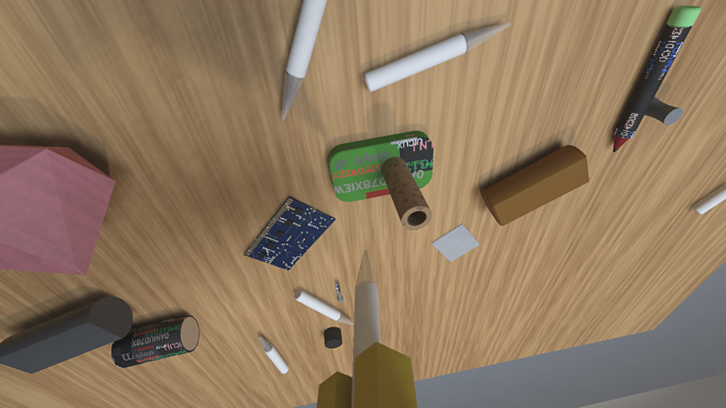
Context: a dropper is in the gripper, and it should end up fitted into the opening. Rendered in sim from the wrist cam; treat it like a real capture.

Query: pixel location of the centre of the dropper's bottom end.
[365, 251]
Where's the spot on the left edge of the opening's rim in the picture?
[407, 221]
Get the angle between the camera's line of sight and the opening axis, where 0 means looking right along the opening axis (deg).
46
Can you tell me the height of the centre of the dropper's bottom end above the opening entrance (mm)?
8.1
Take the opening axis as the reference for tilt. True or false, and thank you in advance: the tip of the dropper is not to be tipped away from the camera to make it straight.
True
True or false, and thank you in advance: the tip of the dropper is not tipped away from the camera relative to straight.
False
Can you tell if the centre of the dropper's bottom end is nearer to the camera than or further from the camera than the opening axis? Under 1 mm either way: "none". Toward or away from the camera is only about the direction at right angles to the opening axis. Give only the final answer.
Further
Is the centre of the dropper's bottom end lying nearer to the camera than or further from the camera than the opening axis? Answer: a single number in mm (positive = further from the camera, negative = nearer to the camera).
+3.6
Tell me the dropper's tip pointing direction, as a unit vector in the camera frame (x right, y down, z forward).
[0.00, -0.54, 0.84]
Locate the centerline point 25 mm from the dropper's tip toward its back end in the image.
[366, 285]
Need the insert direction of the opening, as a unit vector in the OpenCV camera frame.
[-0.17, -0.62, 0.77]
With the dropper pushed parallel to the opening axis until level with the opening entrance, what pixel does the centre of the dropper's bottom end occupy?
[363, 240]
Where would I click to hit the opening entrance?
[416, 218]
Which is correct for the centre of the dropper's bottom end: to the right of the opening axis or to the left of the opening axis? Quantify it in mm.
33.1 mm left
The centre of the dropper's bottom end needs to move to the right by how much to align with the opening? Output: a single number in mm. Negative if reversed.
+33.1
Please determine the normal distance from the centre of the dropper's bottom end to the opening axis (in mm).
33.3
